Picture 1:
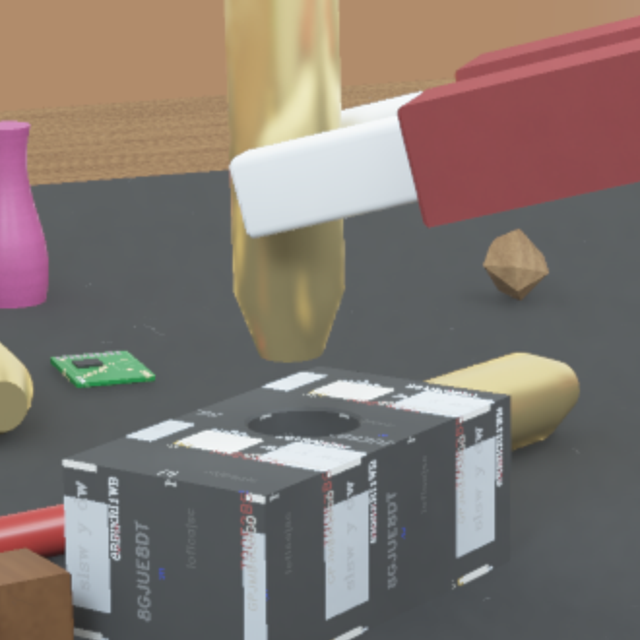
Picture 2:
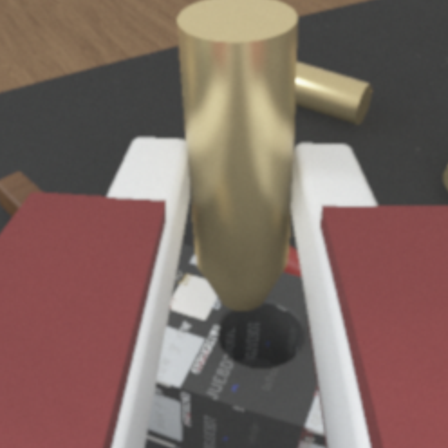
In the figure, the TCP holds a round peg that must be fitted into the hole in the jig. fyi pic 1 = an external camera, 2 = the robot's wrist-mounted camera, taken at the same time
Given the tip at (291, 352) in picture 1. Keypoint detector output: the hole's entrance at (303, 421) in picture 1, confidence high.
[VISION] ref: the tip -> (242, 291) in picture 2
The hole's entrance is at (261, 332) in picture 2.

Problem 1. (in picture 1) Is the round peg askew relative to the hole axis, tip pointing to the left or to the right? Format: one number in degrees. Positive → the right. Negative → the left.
1
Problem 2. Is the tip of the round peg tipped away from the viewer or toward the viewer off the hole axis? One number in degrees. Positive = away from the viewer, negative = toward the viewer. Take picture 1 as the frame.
3
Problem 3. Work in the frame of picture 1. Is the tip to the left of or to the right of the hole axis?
left
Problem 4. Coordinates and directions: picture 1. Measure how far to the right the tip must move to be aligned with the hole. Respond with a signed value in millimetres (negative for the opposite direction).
2.6
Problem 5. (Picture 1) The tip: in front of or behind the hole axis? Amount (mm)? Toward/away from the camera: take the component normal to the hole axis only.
in front, 5.8 mm
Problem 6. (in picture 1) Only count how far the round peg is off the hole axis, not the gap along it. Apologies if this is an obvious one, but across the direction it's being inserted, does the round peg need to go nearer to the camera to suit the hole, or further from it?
further
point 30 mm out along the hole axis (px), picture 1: (302, 287)
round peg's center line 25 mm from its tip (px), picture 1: (287, 240)
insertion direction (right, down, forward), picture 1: [0.03, 0.96, 0.29]
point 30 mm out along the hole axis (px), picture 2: (269, 261)
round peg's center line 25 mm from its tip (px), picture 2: (241, 223)
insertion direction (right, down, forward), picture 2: [0.00, 0.86, 0.51]
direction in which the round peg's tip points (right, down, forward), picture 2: [0.05, 0.86, 0.51]
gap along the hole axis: 16.9 mm
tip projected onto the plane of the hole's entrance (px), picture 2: (239, 329)
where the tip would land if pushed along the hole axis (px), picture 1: (291, 428)
